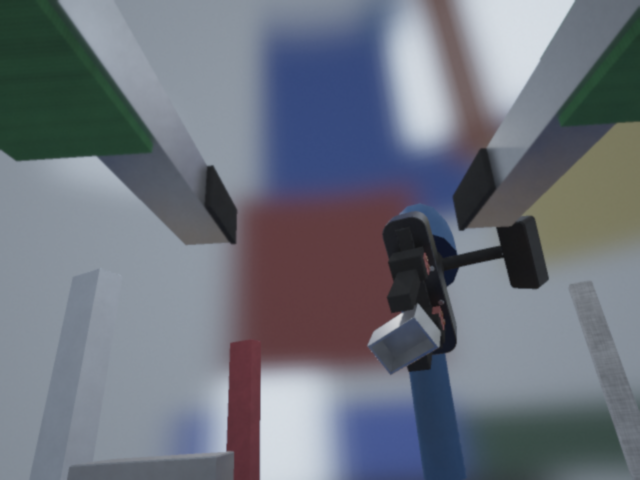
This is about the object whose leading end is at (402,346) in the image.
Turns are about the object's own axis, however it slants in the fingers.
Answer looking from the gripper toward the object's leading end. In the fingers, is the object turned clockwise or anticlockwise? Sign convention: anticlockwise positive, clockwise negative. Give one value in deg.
-23
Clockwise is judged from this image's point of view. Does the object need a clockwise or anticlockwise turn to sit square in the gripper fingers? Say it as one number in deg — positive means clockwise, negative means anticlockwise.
23
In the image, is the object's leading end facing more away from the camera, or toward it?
toward
